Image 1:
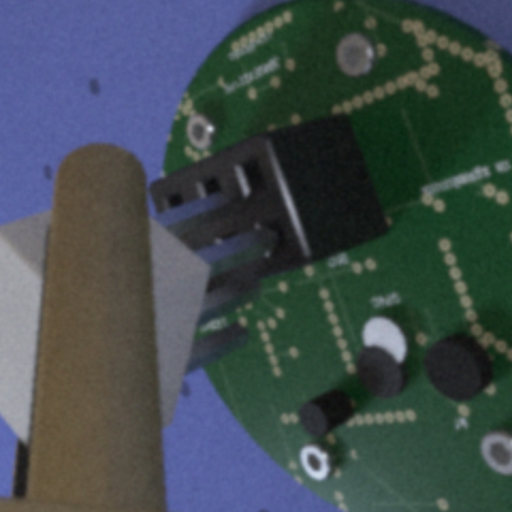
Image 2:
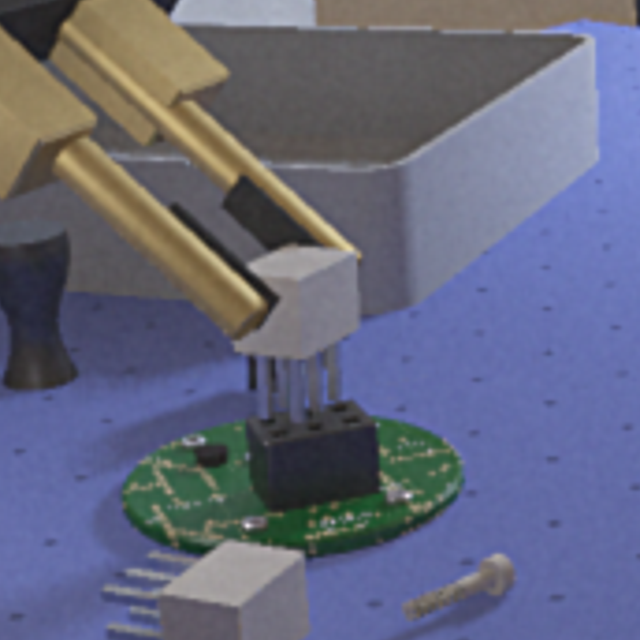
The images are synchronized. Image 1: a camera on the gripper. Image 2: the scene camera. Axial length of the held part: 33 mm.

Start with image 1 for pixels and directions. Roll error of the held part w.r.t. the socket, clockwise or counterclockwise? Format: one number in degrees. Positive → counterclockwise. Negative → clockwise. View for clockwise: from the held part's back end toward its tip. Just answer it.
43

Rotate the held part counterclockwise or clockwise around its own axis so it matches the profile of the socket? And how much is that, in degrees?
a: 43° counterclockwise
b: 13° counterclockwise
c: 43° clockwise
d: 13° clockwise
c

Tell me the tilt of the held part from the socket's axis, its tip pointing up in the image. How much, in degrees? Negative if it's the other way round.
2

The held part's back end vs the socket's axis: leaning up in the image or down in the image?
down

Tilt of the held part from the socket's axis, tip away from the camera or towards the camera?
towards

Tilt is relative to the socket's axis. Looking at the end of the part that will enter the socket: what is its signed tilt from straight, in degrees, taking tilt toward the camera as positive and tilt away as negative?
2°

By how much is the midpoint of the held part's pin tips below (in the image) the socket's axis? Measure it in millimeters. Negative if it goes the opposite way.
6.4
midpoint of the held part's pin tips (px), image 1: (233, 269)
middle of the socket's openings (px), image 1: (221, 221)
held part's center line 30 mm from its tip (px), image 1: (46, 349)
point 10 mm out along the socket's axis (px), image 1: (164, 239)
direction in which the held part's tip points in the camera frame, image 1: [0.78, -0.24, 0.57]
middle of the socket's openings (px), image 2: (310, 420)
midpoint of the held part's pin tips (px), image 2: (301, 408)
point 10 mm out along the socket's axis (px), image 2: (307, 376)
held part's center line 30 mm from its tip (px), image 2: (294, 274)
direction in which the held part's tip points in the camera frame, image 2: [0.04, 0.95, 0.31]
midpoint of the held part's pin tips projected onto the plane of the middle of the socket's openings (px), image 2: (301, 411)
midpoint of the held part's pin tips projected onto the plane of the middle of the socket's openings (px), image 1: (237, 267)

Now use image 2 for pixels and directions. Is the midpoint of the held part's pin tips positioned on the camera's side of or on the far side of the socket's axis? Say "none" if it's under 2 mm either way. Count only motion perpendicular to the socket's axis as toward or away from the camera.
far side

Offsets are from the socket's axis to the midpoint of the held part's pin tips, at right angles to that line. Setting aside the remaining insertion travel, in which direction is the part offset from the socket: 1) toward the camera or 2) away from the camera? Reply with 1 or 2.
2

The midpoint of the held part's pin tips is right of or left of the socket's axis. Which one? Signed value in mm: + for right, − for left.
-1.7
